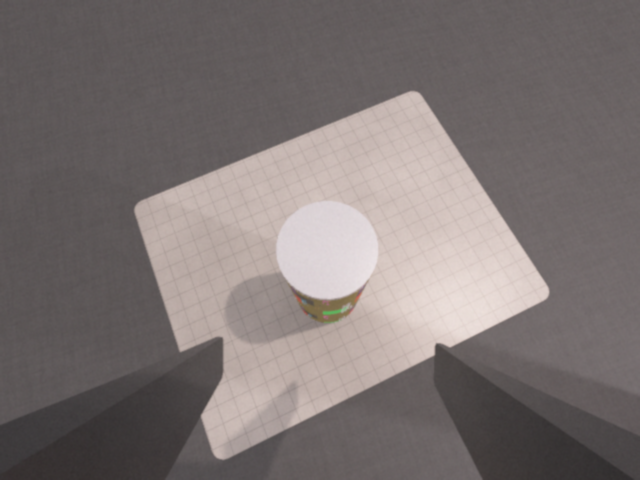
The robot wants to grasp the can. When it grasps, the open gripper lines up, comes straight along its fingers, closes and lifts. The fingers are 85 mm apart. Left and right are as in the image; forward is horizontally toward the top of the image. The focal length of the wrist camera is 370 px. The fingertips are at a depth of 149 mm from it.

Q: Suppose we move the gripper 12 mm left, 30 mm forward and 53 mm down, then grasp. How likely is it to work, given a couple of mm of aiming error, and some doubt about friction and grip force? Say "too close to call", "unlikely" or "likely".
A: unlikely

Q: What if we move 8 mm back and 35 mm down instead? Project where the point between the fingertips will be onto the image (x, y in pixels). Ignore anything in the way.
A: [328, 376]

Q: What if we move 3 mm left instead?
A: [320, 359]
